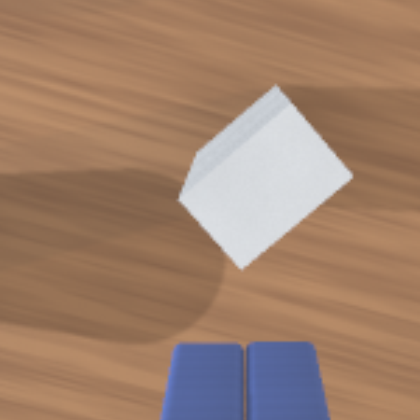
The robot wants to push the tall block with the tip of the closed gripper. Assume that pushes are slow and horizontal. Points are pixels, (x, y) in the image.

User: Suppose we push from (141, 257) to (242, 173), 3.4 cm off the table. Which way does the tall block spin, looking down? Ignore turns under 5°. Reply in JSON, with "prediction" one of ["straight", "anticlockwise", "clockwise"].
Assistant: {"prediction": "straight"}
